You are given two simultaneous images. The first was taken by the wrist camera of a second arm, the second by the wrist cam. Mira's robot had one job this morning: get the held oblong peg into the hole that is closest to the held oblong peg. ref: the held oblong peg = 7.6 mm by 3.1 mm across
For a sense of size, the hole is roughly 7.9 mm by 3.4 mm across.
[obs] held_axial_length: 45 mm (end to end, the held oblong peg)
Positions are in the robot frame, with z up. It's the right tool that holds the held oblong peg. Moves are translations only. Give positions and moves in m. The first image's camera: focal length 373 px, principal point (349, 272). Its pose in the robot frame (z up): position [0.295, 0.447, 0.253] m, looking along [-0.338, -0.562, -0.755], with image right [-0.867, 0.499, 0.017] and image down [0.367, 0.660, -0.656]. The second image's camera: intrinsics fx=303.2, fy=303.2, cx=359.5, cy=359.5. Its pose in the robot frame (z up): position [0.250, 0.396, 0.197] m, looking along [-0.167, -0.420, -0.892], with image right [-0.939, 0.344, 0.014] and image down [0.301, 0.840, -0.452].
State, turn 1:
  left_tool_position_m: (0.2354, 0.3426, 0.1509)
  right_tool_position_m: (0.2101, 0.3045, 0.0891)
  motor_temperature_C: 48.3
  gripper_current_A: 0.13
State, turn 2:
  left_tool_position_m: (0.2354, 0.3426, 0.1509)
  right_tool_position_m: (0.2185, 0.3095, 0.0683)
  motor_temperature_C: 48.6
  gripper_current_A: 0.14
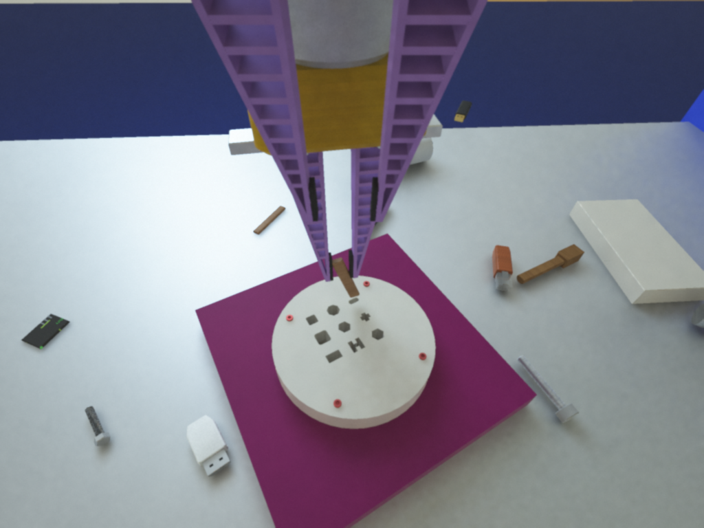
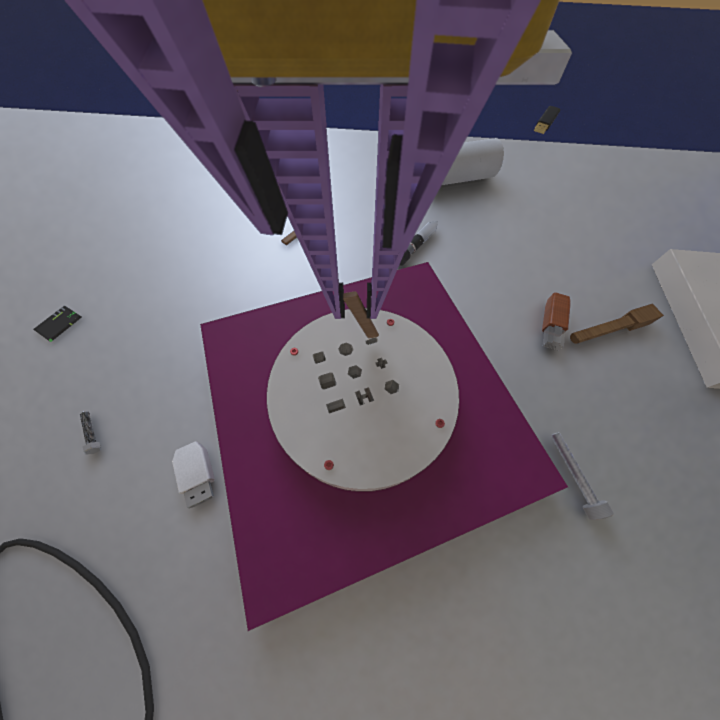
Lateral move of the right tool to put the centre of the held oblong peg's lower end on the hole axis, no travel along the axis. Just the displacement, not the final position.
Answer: (0.0001, -0.0008, 0.0000)
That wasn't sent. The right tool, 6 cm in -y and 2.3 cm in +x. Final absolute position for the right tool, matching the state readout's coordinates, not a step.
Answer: (0.2415, 0.2495, 0.0683)
